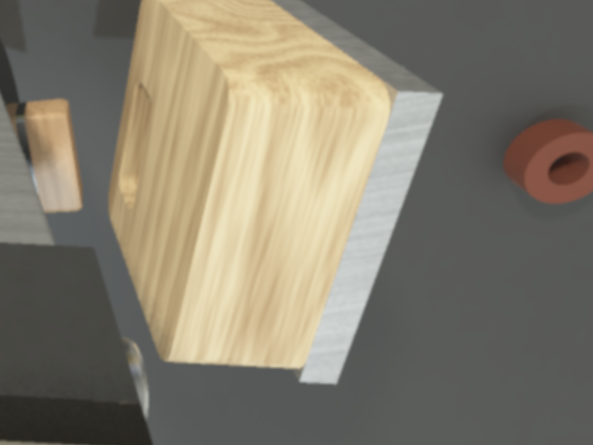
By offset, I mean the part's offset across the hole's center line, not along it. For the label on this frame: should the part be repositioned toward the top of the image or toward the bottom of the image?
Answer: Top
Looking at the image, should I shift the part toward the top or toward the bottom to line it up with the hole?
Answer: Shift it toward the top of the image.
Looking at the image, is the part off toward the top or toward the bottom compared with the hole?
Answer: It's off toward the bottom of the image.
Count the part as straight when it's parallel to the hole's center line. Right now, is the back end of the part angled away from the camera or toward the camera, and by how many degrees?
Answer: Away from the camera, 17 degrees
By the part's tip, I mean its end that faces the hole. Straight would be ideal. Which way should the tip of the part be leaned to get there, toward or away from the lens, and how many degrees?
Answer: Away from the lens, 17°
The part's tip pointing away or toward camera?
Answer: toward
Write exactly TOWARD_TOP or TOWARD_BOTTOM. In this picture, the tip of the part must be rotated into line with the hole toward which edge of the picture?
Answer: TOWARD_BOTTOM
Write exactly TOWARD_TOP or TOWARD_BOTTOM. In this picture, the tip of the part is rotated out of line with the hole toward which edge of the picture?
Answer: TOWARD_TOP
